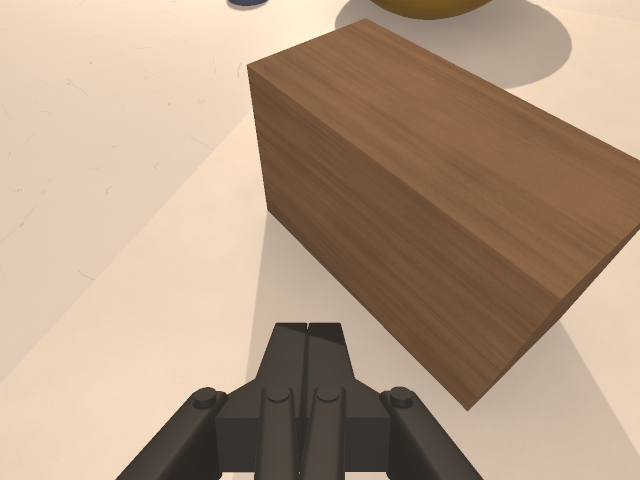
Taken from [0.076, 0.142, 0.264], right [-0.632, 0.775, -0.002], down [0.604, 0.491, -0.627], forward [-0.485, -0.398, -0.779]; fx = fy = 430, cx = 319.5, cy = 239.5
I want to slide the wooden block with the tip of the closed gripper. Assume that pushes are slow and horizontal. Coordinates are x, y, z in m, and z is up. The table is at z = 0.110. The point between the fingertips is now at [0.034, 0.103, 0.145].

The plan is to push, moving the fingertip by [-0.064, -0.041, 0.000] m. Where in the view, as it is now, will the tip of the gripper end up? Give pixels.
[332, 171]

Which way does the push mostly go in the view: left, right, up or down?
up

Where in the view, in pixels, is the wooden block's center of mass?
[412, 200]

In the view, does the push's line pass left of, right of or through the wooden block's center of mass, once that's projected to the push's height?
Left of it

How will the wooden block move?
It slides, and turns clockwise by about 10° (seen from above).
